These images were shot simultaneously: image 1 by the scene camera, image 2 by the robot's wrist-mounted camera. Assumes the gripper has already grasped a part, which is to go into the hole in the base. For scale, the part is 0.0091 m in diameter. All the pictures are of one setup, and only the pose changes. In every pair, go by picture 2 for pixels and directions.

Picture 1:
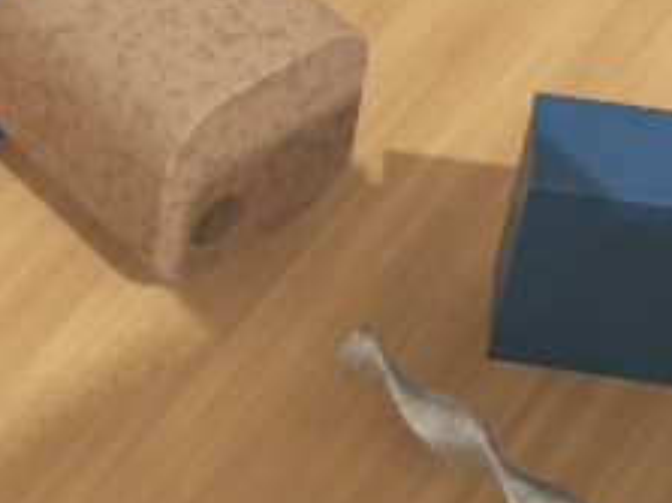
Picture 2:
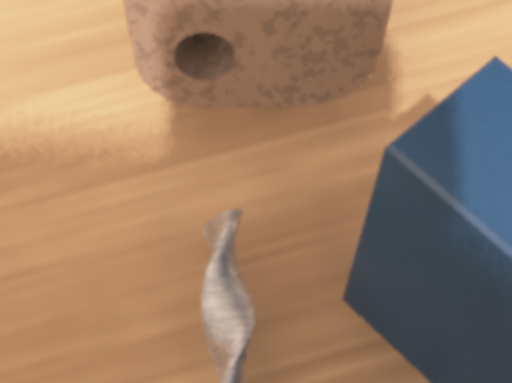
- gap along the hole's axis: 29.4 mm

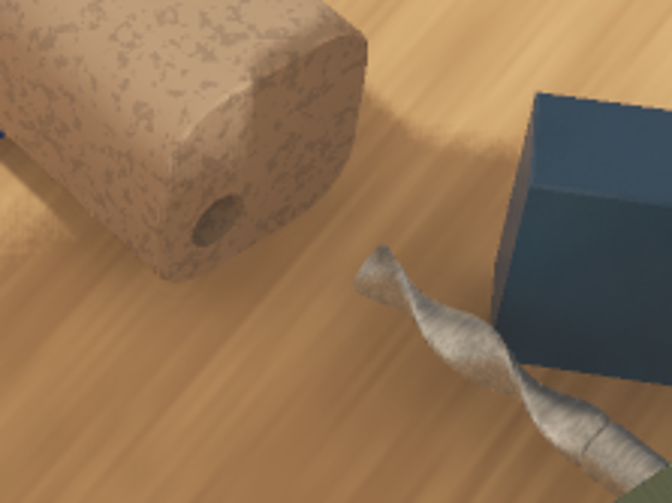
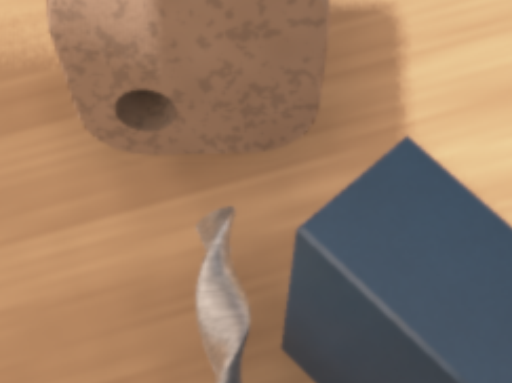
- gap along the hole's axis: 22.3 mm

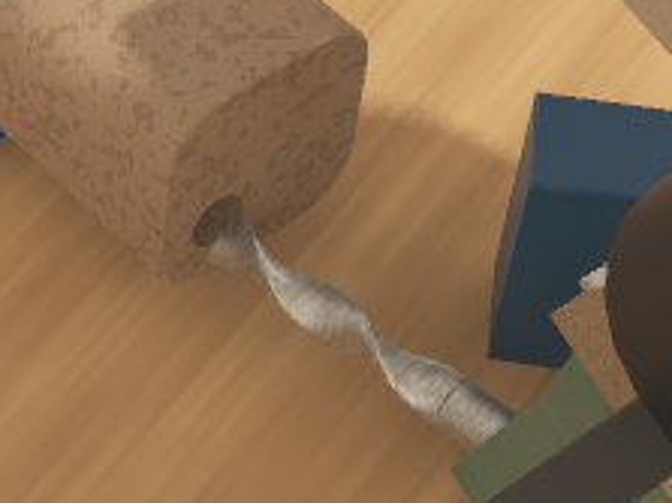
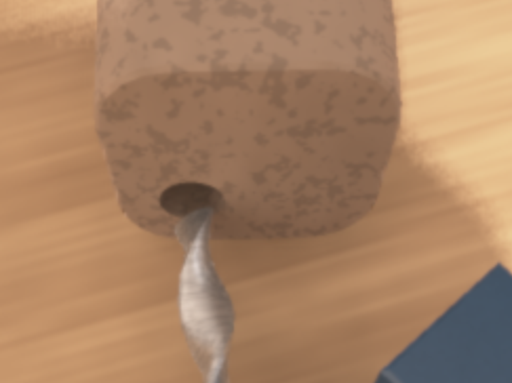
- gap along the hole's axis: 1.9 mm
